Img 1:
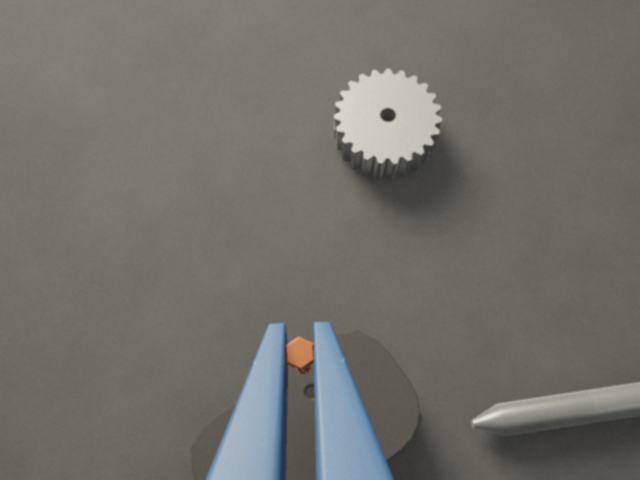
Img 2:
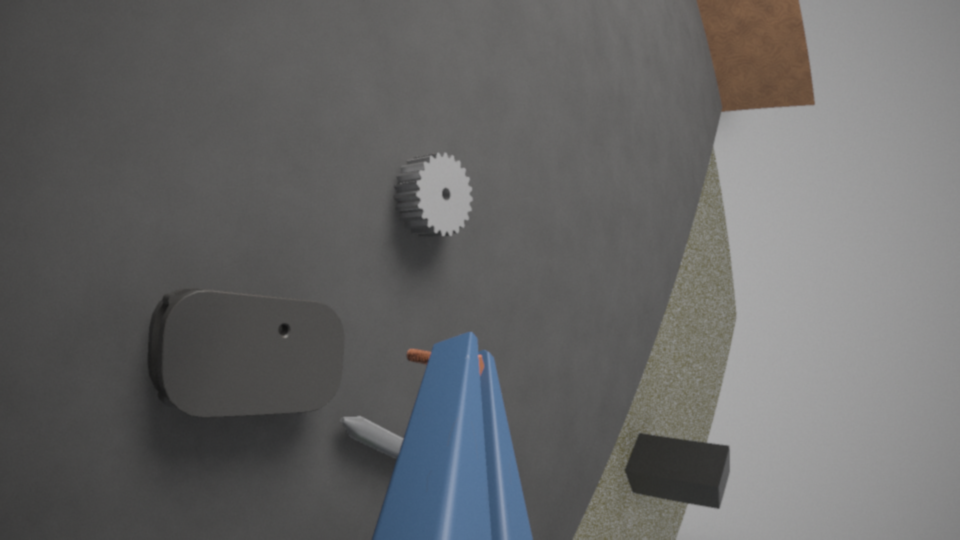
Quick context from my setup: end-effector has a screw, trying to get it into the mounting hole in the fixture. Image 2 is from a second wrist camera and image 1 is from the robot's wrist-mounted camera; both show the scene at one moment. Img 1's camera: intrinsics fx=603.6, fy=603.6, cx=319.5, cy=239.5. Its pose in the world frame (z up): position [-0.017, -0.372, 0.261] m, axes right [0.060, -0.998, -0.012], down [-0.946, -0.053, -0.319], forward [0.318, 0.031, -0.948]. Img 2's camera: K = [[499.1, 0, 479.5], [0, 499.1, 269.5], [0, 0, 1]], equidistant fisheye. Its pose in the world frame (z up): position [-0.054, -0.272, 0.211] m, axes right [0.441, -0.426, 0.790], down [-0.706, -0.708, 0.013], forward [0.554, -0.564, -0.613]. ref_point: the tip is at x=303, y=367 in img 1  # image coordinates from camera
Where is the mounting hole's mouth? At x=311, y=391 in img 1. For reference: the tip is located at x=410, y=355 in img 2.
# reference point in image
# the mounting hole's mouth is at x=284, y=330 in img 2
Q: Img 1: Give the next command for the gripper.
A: It's lined up and straight, so push it straight in.
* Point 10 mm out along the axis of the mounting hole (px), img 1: x=311, y=389
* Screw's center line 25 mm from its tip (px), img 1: x=299, y=353
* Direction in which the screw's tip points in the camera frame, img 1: [0.01, 0.32, 0.95]
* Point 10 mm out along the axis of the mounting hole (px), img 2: x=296, y=333
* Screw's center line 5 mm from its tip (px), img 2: x=422, y=357
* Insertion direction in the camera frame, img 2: [-0.79, -0.01, 0.61]
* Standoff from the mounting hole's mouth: 75.8 mm
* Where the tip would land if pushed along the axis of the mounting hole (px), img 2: x=284, y=329
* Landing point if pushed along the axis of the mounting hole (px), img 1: x=311, y=391
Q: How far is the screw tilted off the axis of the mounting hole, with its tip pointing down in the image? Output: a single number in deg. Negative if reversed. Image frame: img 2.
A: -0.1
